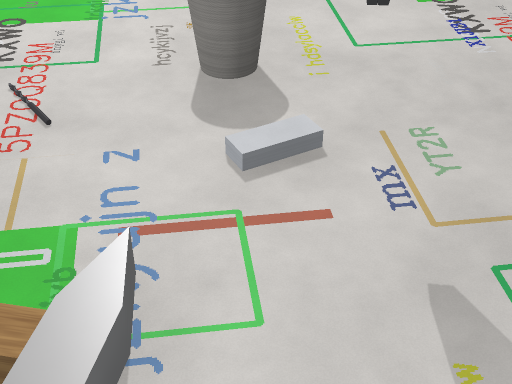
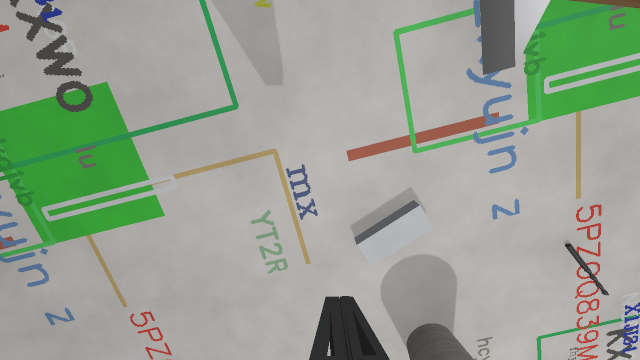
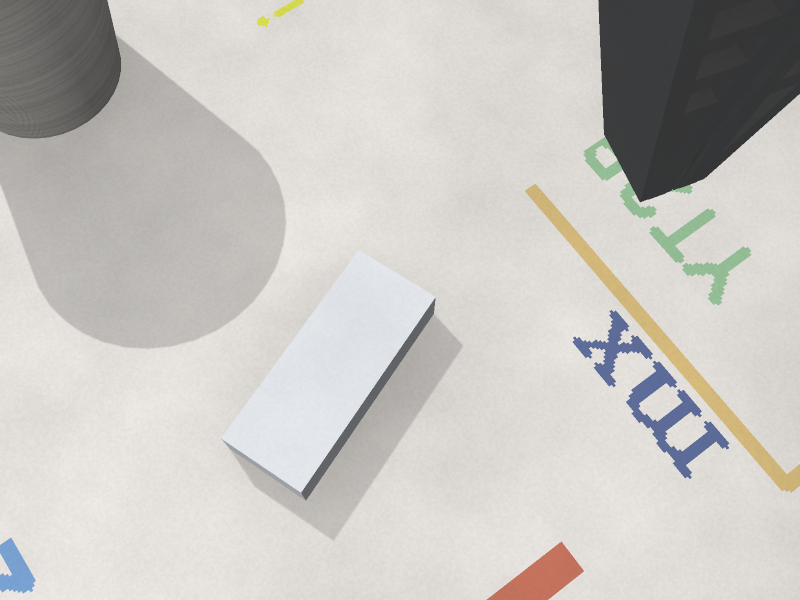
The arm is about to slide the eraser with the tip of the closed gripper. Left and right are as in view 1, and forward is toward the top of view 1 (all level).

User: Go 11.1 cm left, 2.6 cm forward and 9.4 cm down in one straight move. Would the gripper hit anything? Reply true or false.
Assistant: false
